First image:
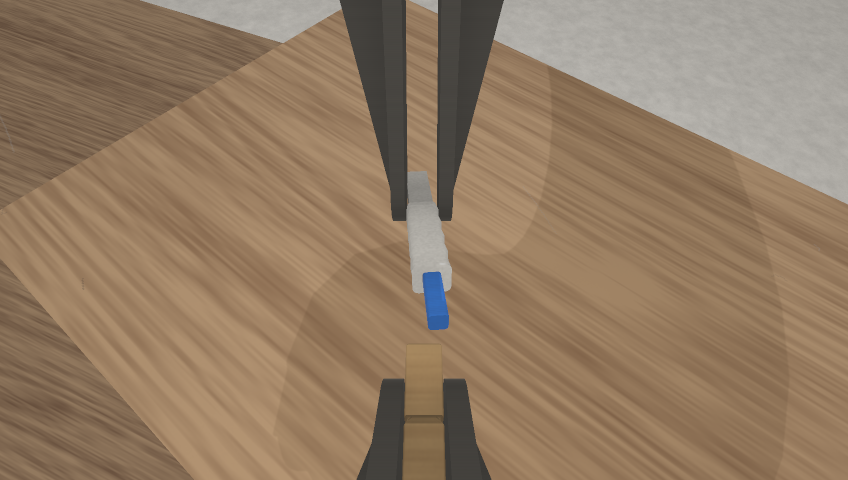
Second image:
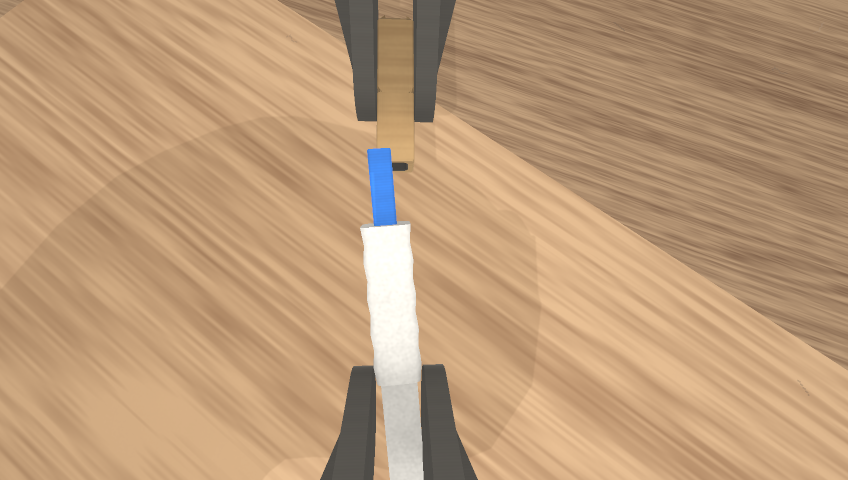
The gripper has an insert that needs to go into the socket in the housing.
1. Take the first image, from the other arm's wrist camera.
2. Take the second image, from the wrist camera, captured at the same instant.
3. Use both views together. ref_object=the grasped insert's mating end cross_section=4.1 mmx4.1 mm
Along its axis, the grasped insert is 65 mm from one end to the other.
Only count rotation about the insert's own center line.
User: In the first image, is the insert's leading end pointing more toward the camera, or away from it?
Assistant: Toward

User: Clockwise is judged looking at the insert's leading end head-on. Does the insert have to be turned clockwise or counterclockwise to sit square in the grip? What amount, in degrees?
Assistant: Clockwise, 1°
